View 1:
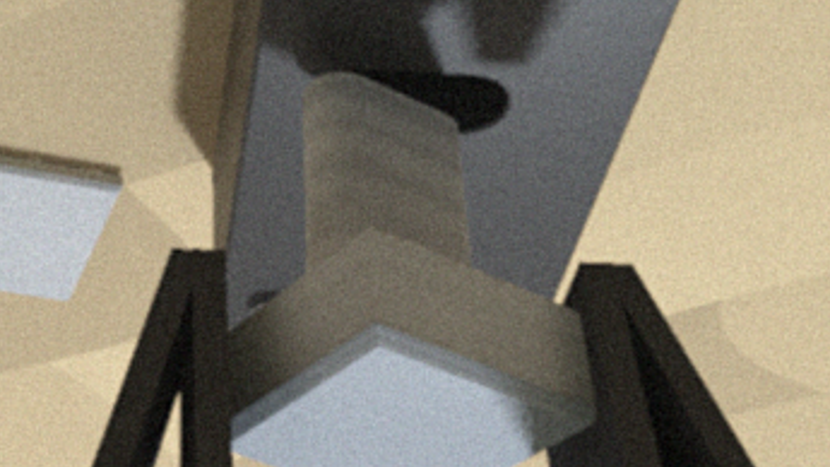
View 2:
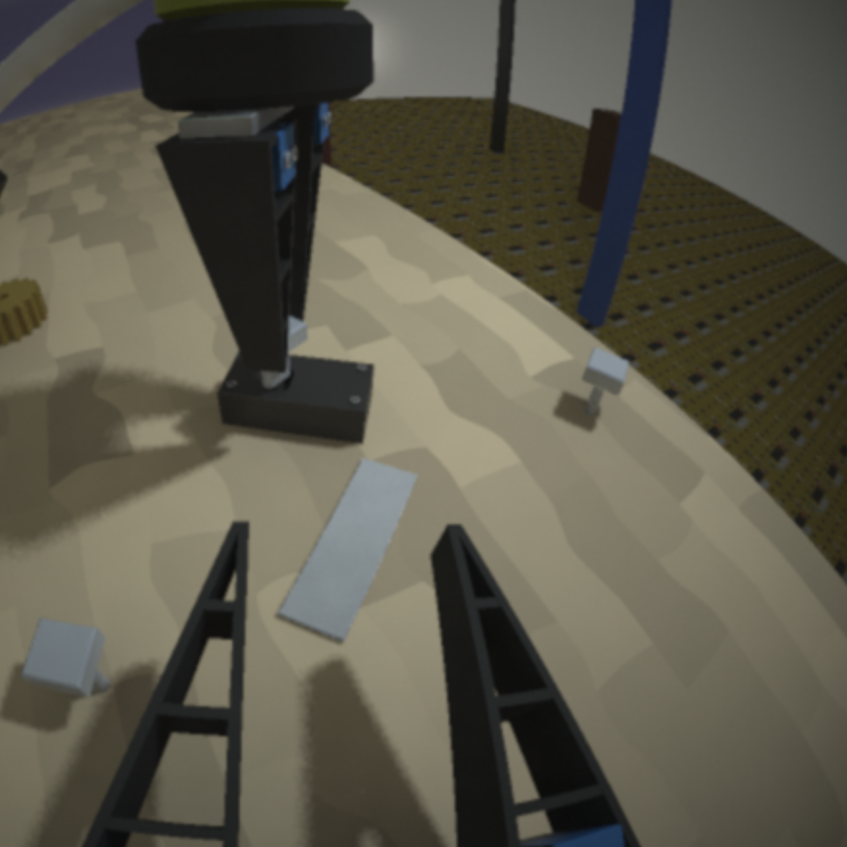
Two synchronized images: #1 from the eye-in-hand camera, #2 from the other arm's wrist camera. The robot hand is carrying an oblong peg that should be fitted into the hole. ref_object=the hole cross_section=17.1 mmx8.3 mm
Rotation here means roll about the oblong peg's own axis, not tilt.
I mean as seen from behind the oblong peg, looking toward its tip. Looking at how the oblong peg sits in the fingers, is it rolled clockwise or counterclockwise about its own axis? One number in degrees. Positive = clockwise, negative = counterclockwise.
30

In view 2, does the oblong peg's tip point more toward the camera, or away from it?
Away

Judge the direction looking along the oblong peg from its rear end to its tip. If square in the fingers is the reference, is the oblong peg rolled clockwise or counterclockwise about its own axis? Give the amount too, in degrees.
Clockwise, 30°

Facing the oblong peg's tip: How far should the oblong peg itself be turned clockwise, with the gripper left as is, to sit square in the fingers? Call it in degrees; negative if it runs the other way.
30

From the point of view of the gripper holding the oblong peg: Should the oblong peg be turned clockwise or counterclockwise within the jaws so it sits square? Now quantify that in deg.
Counterclockwise, 30°

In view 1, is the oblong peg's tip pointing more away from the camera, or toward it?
Away
